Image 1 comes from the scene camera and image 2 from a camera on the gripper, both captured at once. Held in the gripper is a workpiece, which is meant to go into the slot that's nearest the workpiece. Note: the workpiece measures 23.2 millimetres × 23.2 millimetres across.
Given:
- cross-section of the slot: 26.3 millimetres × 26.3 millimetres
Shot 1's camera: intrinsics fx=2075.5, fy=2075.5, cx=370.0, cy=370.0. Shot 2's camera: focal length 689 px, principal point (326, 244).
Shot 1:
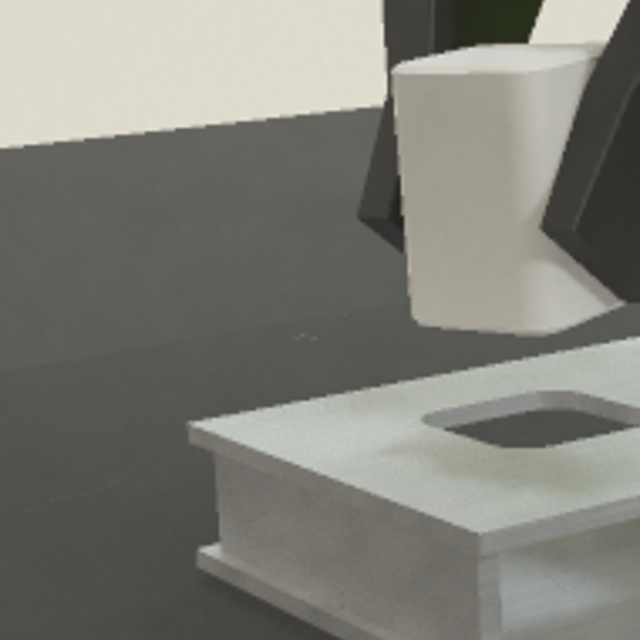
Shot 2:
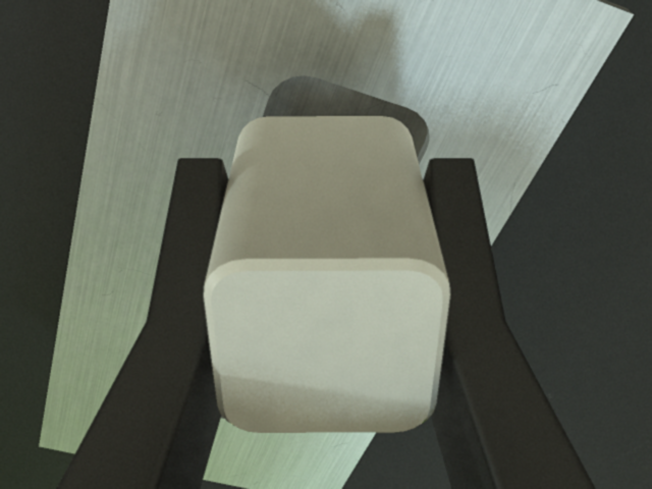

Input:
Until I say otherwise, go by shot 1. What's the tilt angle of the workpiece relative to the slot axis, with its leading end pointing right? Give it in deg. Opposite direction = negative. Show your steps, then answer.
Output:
Leading end at (523, 311)
30 mm back along its center line: (507, 81)
If it were straight, that would be at (515, 80)
The difference has a component of 7.8 px left
At about 7.88 px/mm, that's 7.8 / 7.88 = 1.0 mm
Its rear end leans asin(1.0 / 30) = 2° that way, so its leading end points right
Answer: 2

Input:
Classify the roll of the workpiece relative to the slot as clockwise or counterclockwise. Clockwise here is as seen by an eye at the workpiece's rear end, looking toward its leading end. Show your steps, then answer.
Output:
Across its leading end, its midline runs from (456, 305) to (593, 317)
Matched to the slot, that would run from (475, 300) to (574, 323)
So it's rolled about 19° counterclockwise
Answer: counterclockwise

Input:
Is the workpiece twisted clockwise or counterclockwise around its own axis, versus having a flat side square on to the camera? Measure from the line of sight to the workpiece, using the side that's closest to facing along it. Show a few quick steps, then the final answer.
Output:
Across its leading end, its midline runs from (456, 305) to (593, 317)
Square to the camera, that would run from (441, 317) to (606, 305)
So it's rolled about 35° clockwise
Answer: clockwise

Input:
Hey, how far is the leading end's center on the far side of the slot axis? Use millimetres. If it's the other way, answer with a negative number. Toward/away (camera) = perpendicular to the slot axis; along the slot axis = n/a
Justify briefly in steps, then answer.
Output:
Shot 1: leading end at (523, 311), slot at (539, 418)
Shot 2: leading end at (325, 191), slot at (333, 164)
Let g be the gap along the axis, d the offset away from shot 1's camera, and s the offset to the right in shot 1
s ≈ -1.6 mm
In shot 1 it looks 14.0 mm out along the axis: 0.97 g + 0.24 d = 14.0
In shot 2 it looks 3.7 mm out along the axis: 0.5 g + 0.72 d + 0.47 s = 3.7
Solving: g = 15.6 mm, d = -4.6 mm
Answer: -4.6

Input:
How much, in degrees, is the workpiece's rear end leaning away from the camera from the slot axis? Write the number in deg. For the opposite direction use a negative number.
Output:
-2

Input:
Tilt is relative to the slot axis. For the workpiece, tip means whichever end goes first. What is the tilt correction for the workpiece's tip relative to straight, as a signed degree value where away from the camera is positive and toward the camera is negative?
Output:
-2°
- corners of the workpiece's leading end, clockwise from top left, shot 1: (407, 324), (502, 288), (637, 298), (546, 337)
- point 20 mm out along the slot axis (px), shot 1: (534, 271)
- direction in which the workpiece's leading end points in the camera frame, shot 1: [0.09, 0.97, 0.25]
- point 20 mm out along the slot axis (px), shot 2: (334, 237)
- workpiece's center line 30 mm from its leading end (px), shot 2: (326, 335)
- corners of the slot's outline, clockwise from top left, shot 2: (279, 65), (441, 119), (378, 247), (233, 206)
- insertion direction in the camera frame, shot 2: [0.00, -0.60, 0.80]
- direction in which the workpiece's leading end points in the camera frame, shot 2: [-0.01, -0.56, 0.83]
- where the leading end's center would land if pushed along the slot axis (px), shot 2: (325, 138)
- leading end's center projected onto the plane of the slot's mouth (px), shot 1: (527, 426)
